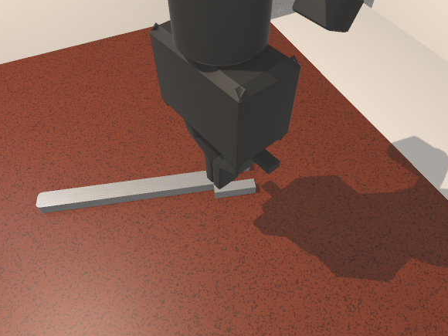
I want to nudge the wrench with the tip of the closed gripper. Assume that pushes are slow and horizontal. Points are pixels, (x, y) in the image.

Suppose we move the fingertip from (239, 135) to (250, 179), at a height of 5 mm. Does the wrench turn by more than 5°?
Yes

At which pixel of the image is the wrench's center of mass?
(157, 187)

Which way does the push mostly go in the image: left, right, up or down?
down
